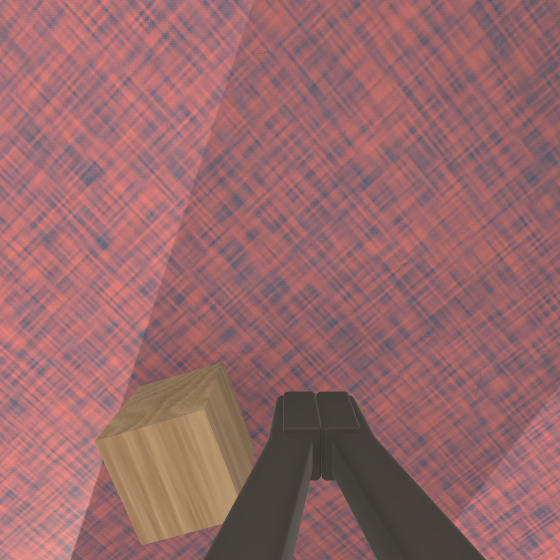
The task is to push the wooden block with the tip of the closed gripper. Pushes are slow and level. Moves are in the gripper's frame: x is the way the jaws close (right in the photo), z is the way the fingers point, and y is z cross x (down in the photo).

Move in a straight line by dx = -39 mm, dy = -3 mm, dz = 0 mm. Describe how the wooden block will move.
It slides, and turns counterclockwise by about 45° (seen from above).
